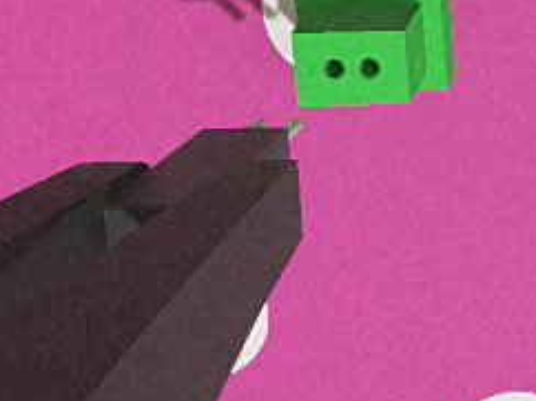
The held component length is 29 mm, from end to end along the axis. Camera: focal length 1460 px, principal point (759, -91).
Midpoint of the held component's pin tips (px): (277, 125)
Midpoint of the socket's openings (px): (350, 68)
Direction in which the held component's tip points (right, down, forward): [0.02, -0.15, 0.99]
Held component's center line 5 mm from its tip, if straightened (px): (262, 145)
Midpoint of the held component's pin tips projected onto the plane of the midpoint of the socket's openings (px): (283, 118)
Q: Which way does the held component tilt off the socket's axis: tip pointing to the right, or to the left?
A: Right
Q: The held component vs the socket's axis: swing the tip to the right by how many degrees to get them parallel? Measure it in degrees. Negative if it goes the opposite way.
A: -3
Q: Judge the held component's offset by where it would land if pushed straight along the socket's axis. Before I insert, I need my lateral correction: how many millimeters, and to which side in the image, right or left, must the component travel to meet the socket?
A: 7.1 mm, right
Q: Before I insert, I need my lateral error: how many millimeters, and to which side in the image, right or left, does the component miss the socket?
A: 7.1 mm, left
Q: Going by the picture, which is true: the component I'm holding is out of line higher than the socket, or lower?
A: lower
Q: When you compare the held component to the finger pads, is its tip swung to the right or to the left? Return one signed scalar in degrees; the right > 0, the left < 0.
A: 0
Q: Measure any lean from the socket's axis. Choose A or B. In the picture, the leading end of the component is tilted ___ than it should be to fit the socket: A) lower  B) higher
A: A
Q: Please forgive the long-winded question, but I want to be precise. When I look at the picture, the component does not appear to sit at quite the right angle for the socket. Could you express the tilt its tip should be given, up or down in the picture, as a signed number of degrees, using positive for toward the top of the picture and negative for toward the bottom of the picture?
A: +5°
